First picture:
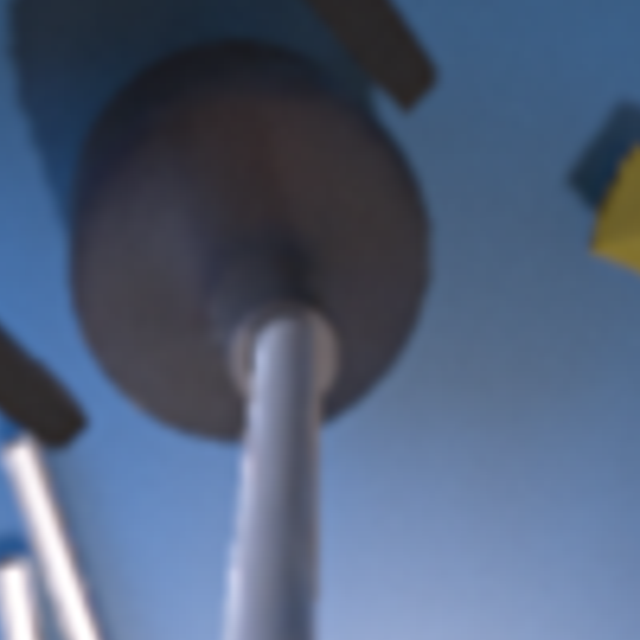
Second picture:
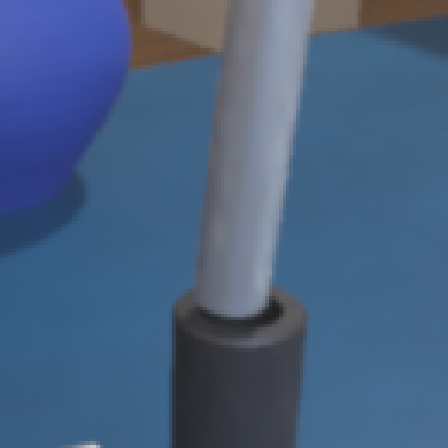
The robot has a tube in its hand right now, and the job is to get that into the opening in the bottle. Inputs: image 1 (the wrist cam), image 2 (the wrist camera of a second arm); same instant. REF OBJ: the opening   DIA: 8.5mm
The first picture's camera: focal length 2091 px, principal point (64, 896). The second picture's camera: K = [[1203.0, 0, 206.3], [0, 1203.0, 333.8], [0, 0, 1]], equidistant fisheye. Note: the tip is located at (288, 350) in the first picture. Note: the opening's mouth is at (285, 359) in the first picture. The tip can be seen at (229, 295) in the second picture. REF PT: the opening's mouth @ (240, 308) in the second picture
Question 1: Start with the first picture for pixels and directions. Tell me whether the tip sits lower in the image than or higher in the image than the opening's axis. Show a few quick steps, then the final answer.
Tip at (288, 350), opening at (285, 359)
Gap along the axis ≈ 1.9 mm
Pushed straight in, it lands at (286, 347)
Its miss has a component of 12.6 px toward the top of the picture
Scale that way ≈ 8.45 px/mm
Offset = 12.6 / 8.45 = 1.5 mm
So: higher
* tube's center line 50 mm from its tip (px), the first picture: (281, 471)
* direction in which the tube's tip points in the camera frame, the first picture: [0.11, -0.46, 0.88]
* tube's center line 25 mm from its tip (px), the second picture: (263, 52)
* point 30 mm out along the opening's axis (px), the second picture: (255, 8)
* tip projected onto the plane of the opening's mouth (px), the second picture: (229, 313)
